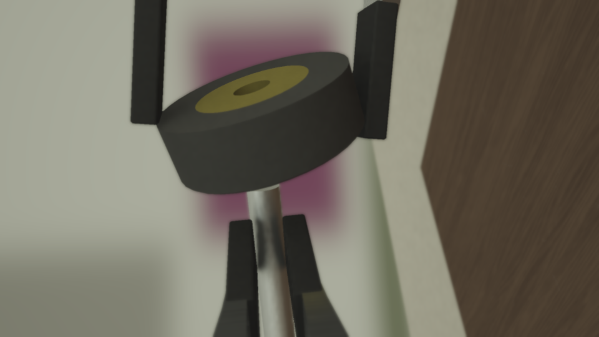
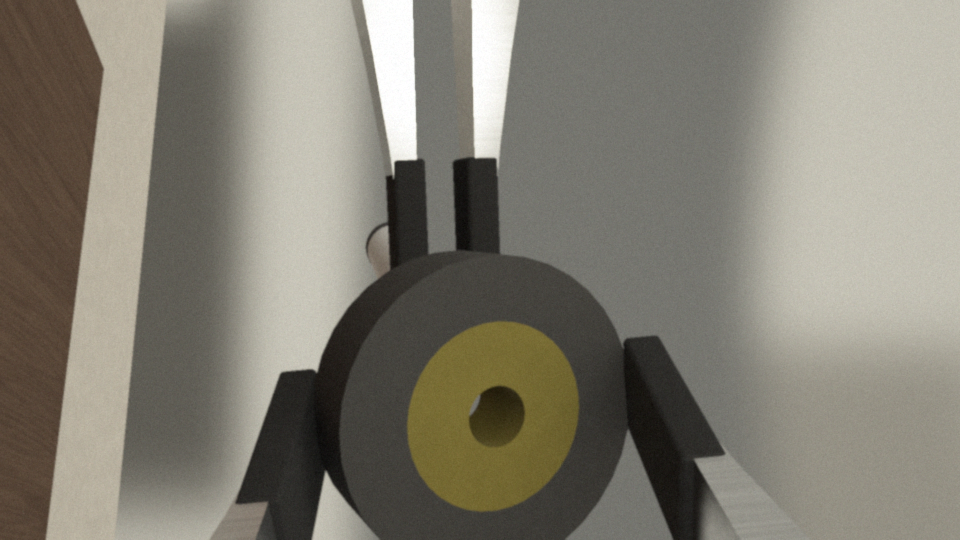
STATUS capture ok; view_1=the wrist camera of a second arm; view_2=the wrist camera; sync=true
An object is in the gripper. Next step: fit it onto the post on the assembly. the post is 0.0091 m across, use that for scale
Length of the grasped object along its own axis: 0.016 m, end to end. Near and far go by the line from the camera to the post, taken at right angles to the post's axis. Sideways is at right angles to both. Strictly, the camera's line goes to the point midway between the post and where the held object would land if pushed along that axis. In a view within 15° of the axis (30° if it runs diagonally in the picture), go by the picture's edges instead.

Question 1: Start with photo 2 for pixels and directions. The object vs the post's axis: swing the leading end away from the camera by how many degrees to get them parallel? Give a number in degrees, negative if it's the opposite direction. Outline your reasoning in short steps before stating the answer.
Leading end at [454, 395]
10 mm back along its center line: [479, 407]
If it were straight, that would be at [467, 419]
The difference has a component of 2.8 px closer to the camera
At about 5.48 px/mm, that's 2.8 / 5.48 = 0.5 mm
Its rear end leans asin(0.5 / 10) = 3° that way, so its leading end points farther from the camera
So: -3
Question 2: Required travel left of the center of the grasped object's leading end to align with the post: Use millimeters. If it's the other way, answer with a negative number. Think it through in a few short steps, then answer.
Leading end at [454, 395], post at [462, 369]
Gap along the axis ≈ 10.9 mm
Pushed straight on, it lands at [443, 372]
Its miss has a component of 18.0 px left
Scale that way ≈ 5.35 px/mm
Offset = 18.0 / 5.35 = 3.4 mm
So: -3.4
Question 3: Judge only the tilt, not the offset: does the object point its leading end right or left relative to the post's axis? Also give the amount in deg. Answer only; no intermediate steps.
left, 16°
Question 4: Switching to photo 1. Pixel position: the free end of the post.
[262, 186]
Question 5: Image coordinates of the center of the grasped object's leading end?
[271, 145]
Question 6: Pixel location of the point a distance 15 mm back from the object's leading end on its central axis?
[253, 93]
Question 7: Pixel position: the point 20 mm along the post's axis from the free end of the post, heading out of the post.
[254, 112]
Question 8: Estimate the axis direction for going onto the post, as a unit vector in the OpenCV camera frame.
[0.09, 0.97, 0.24]
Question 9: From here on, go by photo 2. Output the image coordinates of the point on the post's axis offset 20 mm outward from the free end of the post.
[487, 413]
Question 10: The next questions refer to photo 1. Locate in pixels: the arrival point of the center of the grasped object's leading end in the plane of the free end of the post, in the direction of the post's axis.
[276, 184]
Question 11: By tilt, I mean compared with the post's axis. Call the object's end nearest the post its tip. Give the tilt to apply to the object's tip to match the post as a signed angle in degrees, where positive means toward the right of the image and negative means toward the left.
-13°
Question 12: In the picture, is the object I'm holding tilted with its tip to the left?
No
